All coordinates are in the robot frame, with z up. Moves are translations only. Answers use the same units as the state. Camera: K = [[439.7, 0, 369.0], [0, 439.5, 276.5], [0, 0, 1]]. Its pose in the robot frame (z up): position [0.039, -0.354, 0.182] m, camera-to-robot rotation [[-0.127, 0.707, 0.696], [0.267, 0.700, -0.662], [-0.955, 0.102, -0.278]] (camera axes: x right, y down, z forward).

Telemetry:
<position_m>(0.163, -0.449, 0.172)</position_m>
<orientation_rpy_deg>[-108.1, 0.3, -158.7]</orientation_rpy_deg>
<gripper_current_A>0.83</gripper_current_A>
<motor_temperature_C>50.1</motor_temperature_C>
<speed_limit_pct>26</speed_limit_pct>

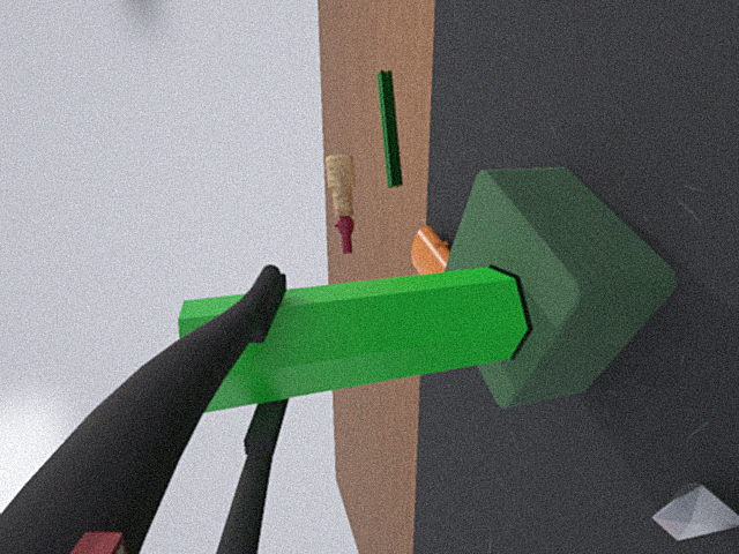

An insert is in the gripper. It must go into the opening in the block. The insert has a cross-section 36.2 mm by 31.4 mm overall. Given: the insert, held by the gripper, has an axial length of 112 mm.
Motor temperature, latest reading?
50.1 C

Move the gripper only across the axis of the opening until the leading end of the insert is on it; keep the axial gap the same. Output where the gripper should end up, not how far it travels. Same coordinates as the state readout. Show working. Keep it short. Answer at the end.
Now at (0.163, -0.449, 0.172)
Move by (-0.001, 0.000, 0.000)
x: 0.163 - 0.001 = 0.162
y: -0.449 + 0.000 = -0.449
z: 0.172 + 0.000 = 0.172
Answer: (0.162, -0.449, 0.172)
